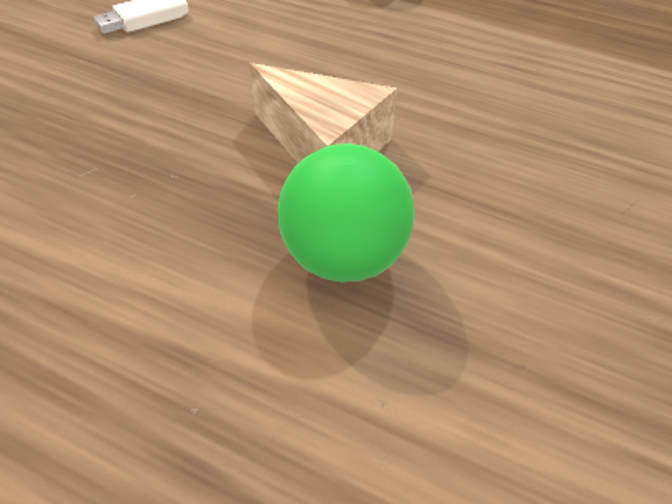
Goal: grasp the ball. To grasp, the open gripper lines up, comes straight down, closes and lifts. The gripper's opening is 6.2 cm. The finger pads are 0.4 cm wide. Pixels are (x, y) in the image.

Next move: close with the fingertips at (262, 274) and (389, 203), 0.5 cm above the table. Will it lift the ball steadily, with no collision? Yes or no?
Yes
